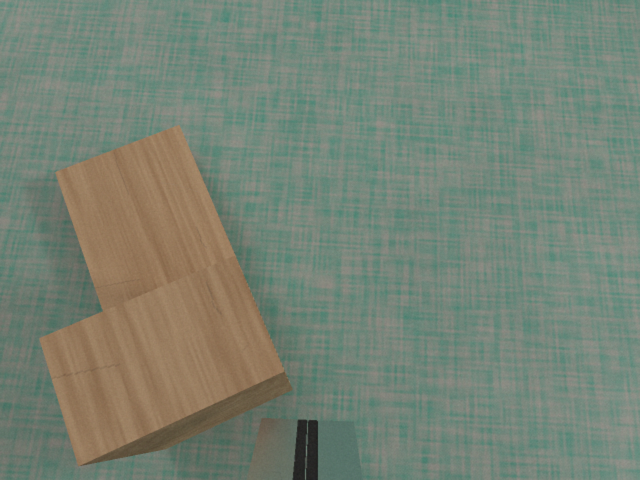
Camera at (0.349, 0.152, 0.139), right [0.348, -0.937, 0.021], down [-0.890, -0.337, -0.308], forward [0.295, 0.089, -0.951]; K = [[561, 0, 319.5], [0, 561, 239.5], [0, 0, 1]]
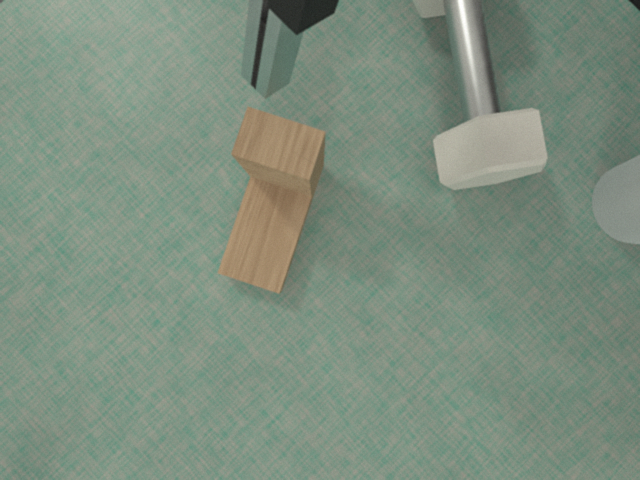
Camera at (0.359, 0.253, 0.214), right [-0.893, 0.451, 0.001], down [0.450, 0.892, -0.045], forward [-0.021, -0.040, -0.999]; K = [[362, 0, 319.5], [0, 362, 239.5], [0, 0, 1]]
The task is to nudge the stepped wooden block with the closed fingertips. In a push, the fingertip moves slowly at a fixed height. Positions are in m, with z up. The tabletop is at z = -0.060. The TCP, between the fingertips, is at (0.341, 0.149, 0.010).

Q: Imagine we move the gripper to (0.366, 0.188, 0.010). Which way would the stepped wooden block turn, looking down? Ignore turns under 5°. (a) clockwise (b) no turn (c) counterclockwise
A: c

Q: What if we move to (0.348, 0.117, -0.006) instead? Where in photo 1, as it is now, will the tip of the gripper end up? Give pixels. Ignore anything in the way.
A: (441, 479)

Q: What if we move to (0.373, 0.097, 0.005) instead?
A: (565, 406)

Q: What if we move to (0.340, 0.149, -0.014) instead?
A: (304, 461)

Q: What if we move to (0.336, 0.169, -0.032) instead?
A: (232, 445)
